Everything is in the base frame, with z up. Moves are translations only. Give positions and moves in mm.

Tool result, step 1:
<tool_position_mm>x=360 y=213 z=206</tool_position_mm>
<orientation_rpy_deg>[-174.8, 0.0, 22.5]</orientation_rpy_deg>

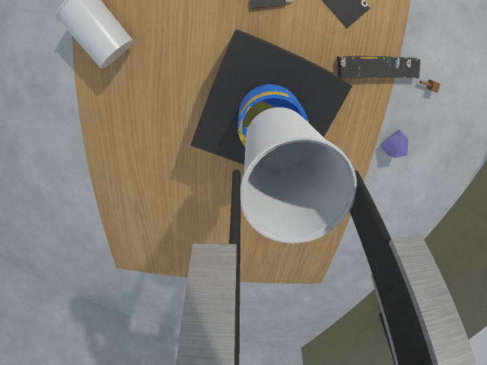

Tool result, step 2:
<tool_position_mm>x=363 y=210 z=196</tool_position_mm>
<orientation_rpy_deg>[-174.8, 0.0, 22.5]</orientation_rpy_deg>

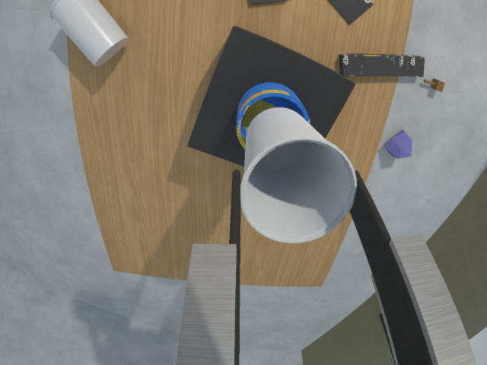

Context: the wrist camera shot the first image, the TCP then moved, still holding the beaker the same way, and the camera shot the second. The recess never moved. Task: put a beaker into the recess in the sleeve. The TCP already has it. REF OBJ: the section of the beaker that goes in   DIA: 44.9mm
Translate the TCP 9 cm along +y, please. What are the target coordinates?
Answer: x=363 y=300 z=196

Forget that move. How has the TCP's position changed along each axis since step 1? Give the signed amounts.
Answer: x=3 y=-3 z=-10
